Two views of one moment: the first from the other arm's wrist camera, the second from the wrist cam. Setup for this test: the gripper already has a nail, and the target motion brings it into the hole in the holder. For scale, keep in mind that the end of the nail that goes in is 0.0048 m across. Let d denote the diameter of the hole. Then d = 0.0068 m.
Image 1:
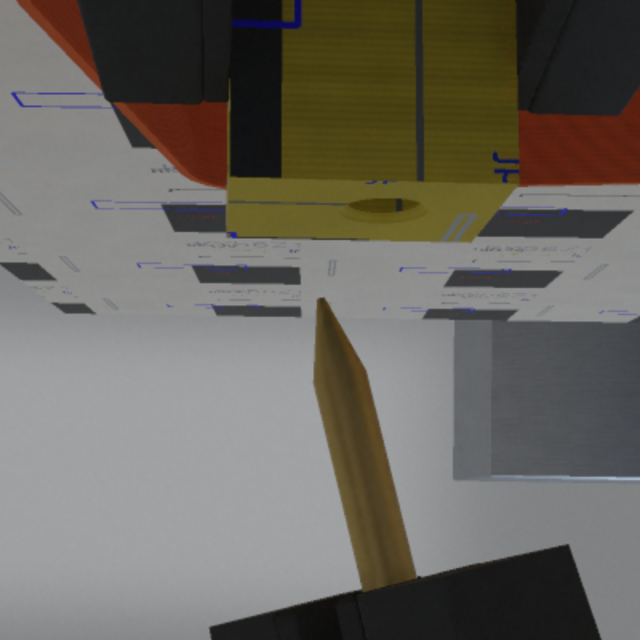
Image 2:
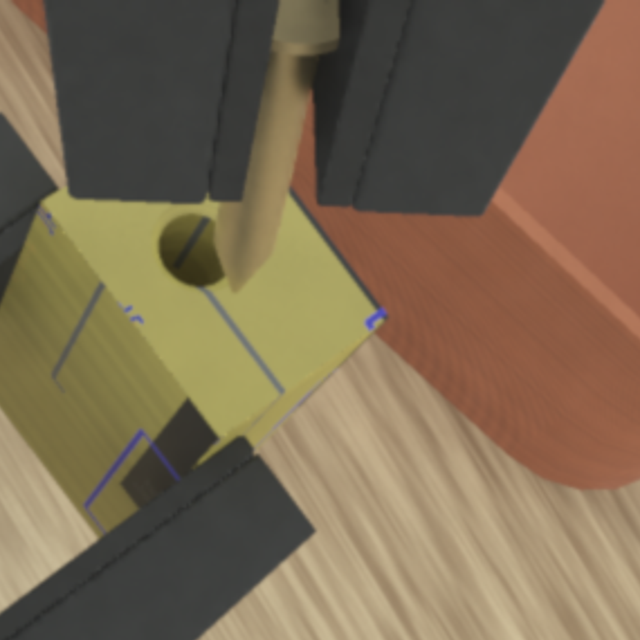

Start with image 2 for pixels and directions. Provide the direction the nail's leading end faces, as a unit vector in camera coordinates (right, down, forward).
[-0.09, 0.34, 0.94]
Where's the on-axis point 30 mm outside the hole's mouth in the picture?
(307, 76)
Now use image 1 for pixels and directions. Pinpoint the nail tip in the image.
(320, 298)
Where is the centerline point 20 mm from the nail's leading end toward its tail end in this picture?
(374, 519)
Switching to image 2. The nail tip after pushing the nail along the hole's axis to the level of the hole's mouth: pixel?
(205, 330)
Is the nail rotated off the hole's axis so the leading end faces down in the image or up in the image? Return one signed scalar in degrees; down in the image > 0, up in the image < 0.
9
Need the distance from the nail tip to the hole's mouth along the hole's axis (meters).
0.0093 m
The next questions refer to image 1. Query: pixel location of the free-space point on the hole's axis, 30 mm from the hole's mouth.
(386, 534)
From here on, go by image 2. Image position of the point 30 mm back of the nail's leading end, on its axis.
(283, 43)
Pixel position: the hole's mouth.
(198, 246)
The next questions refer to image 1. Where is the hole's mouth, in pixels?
(383, 211)
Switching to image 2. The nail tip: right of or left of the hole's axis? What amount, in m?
right, 0.0006 m
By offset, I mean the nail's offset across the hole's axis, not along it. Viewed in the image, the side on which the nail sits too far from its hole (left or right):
Right
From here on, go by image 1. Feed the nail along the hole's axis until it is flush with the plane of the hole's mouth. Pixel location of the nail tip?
(320, 196)
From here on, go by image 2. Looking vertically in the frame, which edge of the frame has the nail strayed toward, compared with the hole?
The bottom edge
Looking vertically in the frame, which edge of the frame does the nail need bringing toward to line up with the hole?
The top edge
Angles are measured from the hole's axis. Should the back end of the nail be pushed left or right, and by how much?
Right, 10°
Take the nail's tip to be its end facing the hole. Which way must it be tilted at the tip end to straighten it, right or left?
left
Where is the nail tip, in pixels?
(235, 289)
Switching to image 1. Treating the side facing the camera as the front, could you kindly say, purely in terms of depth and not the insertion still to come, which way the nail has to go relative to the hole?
Toward the back
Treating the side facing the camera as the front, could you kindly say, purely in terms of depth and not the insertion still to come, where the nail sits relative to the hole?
In front of it
